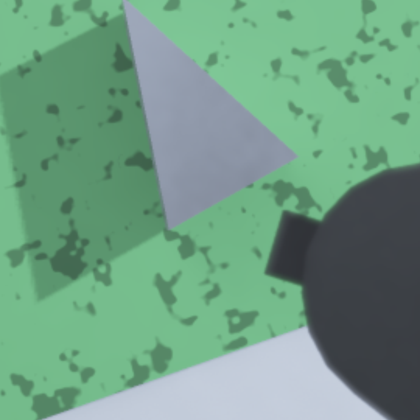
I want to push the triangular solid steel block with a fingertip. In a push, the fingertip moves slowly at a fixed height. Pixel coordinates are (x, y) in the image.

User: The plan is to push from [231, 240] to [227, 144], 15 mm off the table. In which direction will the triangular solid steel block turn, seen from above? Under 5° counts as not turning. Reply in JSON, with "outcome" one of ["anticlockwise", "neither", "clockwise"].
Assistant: {"outcome": "anticlockwise"}
